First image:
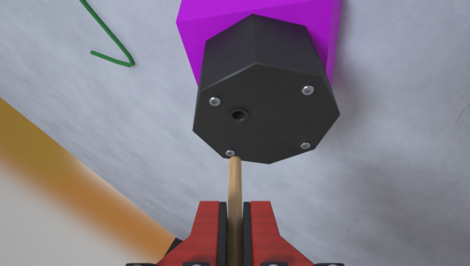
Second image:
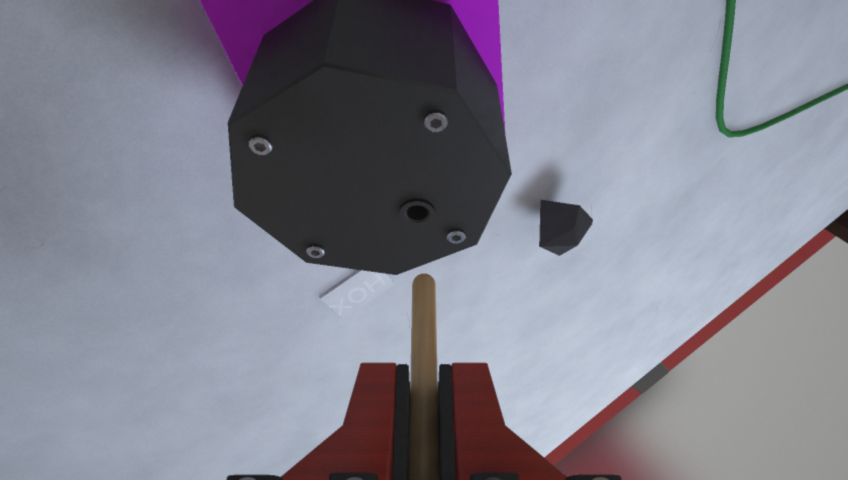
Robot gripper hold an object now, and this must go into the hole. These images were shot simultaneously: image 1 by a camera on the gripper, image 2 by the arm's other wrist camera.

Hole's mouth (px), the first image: (238, 116)
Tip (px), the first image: (234, 157)
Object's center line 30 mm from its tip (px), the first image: (234, 231)
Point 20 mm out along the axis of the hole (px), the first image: (239, 152)
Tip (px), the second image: (424, 275)
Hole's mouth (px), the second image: (417, 214)
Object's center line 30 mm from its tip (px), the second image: (424, 410)
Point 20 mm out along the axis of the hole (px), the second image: (416, 279)
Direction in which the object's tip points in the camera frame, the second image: [0.00, -0.76, 0.65]
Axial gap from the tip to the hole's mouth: 20.6 mm
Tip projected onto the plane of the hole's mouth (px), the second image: (424, 207)
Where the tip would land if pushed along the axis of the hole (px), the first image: (234, 119)

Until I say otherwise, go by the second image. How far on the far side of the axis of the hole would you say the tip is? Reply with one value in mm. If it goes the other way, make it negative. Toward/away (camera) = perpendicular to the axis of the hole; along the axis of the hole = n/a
-2.3
